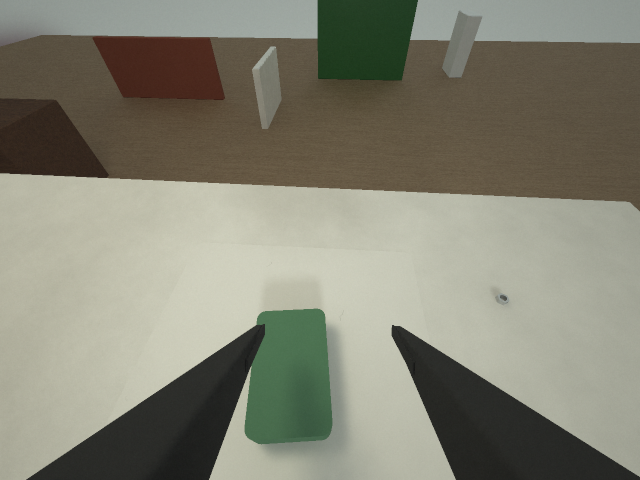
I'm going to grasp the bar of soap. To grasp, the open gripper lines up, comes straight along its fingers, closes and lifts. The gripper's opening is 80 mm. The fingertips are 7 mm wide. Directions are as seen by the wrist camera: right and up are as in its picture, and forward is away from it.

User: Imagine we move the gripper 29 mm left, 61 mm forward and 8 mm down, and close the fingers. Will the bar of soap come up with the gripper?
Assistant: Yes
